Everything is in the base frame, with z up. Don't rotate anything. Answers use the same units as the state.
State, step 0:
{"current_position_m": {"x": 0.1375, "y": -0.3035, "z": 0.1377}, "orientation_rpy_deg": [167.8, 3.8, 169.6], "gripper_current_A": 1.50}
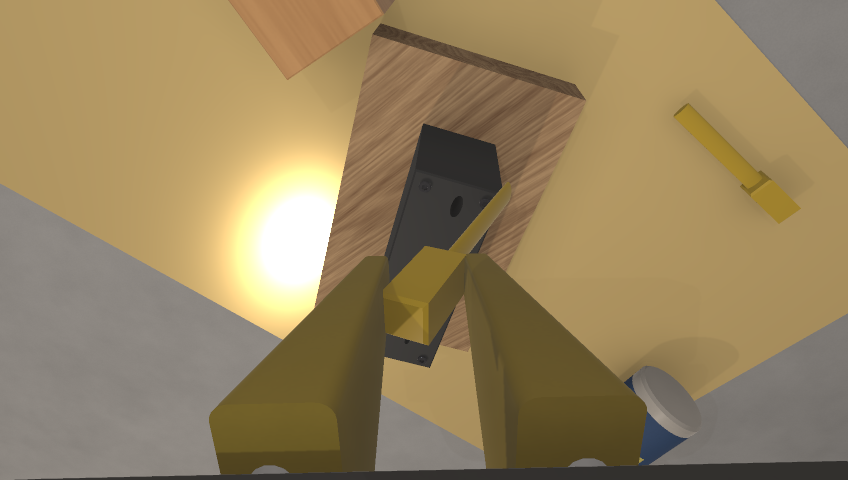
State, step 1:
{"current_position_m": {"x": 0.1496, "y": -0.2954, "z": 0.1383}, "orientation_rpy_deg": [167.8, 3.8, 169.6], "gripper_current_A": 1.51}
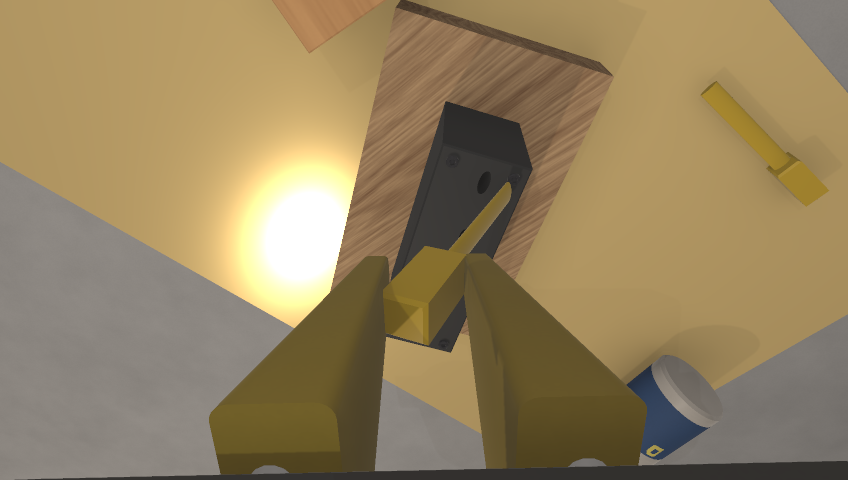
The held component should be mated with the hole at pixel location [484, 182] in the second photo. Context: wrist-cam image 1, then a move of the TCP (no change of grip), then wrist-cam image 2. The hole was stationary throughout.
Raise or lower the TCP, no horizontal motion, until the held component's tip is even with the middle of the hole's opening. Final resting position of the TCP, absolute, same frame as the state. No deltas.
{"x": 0.1496, "y": -0.2954, "z": 0.1353}
